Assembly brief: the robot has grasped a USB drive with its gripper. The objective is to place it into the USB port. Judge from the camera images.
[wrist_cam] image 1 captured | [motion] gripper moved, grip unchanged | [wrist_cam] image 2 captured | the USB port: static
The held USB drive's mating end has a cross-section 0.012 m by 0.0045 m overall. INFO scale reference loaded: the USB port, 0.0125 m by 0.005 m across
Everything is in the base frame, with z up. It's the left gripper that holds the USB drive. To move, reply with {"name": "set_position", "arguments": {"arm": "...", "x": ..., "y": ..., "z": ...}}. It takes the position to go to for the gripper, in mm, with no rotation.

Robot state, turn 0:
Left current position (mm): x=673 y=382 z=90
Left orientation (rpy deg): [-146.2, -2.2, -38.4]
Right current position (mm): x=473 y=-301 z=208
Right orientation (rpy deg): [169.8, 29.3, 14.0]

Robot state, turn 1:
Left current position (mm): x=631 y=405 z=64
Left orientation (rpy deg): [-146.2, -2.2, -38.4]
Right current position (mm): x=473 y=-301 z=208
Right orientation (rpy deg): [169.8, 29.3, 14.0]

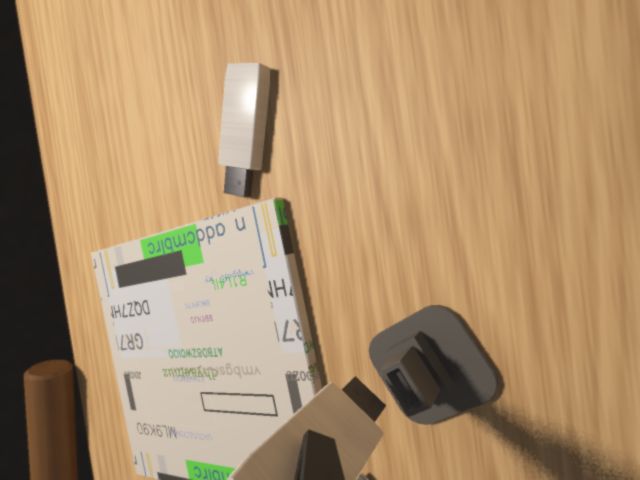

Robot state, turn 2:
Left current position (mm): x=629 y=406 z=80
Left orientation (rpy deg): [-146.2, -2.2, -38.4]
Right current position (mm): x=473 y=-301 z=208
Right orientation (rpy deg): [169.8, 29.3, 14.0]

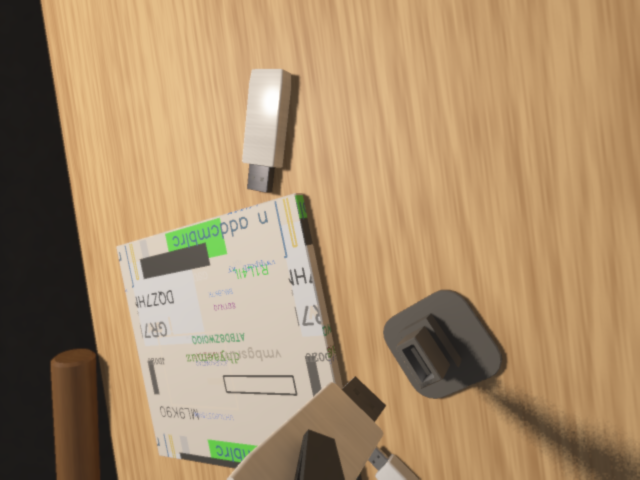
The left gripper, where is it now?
x=629 y=406 z=80
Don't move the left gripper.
{"name": "set_position", "arguments": {"arm": "left", "x": 629, "y": 406, "z": 80}}
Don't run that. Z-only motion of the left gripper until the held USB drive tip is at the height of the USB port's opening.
{"name": "set_position", "arguments": {"arm": "left", "x": 629, "y": 406, "z": 57}}
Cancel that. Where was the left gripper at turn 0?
x=673 y=382 z=90
